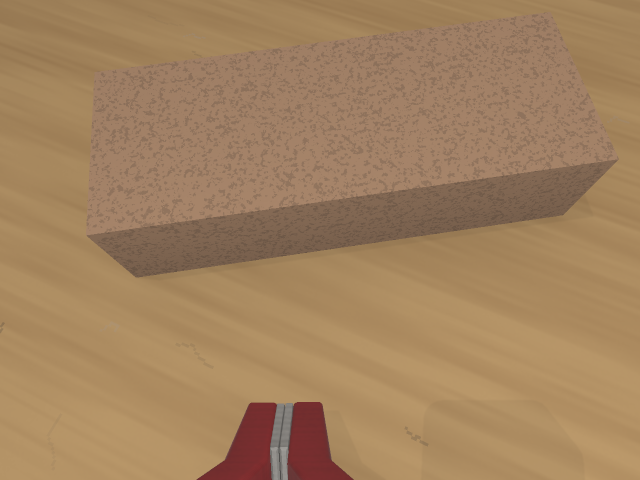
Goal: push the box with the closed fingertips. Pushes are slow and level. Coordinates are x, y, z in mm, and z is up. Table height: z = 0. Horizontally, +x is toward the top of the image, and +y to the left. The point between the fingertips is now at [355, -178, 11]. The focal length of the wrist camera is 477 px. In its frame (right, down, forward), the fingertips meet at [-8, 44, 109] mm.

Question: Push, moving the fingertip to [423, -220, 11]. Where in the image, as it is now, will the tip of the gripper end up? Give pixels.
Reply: [442, 176]

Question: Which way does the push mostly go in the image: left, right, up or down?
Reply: up

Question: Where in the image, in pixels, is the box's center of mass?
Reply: [339, 147]

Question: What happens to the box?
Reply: It slides, and turns counterclockwise by about 15° (seen from above).

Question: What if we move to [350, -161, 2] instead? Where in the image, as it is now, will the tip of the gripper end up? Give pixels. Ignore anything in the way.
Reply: [218, 456]

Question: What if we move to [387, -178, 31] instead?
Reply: [282, 272]
